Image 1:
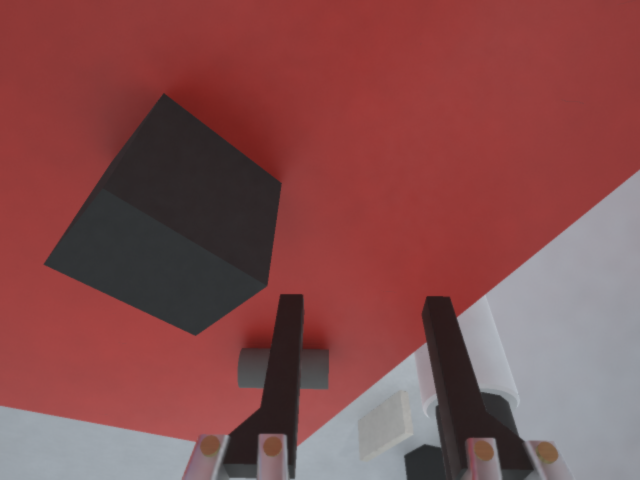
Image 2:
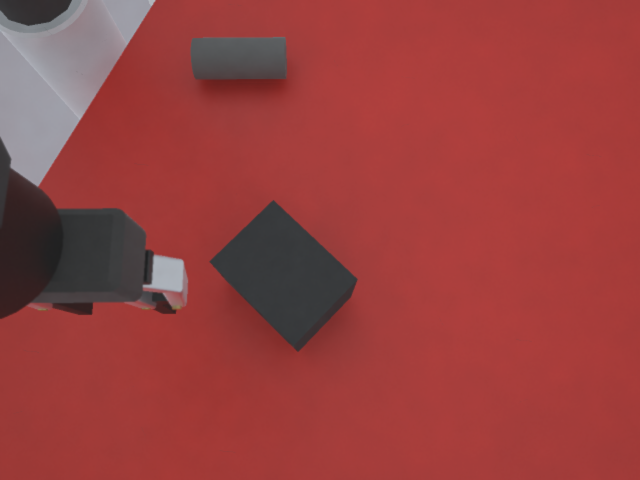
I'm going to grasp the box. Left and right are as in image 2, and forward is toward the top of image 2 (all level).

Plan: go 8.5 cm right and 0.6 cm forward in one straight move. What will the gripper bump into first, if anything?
Nothing
